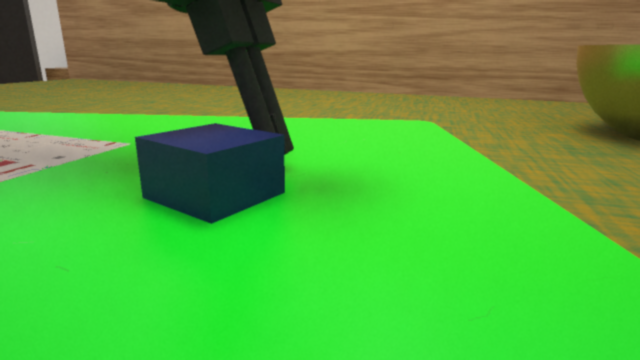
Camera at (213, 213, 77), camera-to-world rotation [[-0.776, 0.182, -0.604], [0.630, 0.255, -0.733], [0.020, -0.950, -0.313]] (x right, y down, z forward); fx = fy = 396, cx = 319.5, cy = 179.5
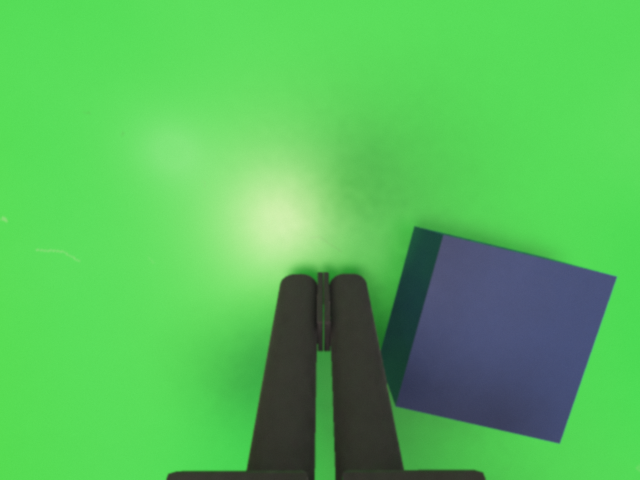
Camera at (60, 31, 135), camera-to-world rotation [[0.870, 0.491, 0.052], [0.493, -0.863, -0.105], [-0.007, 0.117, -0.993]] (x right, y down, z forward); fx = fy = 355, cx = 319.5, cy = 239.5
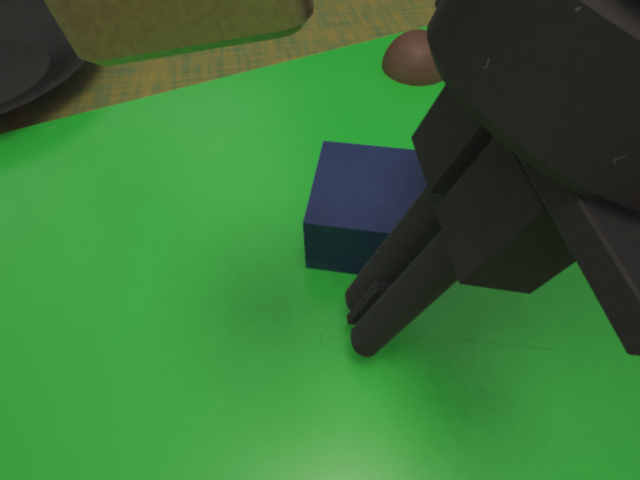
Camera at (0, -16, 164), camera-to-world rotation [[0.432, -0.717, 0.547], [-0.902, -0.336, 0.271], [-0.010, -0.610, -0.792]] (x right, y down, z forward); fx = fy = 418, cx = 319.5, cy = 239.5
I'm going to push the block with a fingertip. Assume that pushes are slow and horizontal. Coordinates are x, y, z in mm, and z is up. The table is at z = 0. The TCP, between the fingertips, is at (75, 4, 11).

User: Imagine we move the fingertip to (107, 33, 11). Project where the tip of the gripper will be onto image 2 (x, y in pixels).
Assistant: (440, 260)

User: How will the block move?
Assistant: It slides, and turns clockwise by about 25° (seen from above).

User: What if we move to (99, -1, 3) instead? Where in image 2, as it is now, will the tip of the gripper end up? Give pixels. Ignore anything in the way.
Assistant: (369, 321)
